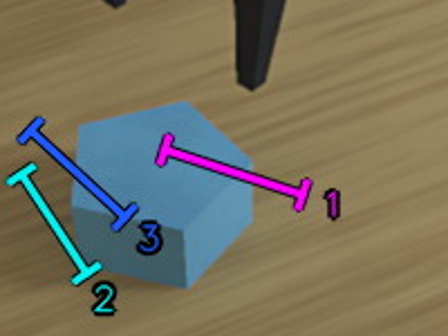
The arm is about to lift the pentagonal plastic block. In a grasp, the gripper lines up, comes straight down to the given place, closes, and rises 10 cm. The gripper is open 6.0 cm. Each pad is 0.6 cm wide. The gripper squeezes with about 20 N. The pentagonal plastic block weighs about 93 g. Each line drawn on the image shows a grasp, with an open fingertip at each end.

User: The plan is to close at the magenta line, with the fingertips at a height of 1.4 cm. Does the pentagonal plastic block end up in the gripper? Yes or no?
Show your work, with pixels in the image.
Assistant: Open fingertips: [164, 149] and [302, 194]
Way in: a finger hits the pentagonal plastic block at [158, 119].
Answer: No
